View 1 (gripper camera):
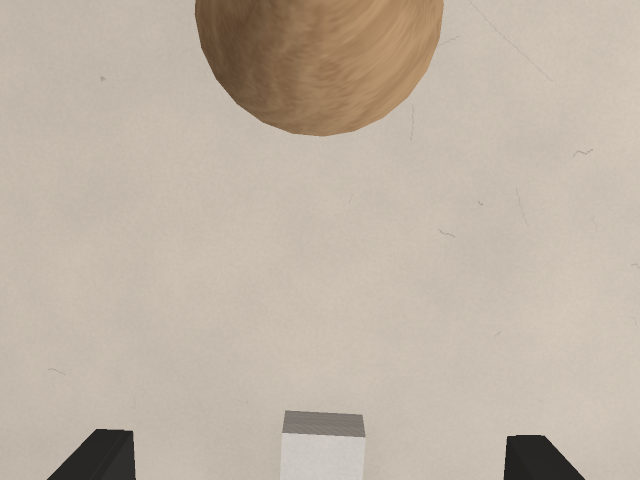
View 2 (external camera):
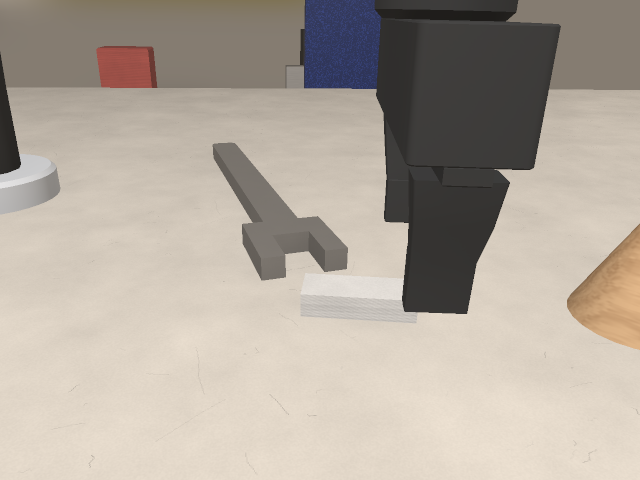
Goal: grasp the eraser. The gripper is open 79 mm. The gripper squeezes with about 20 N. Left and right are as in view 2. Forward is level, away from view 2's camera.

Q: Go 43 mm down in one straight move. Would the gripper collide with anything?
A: Yes
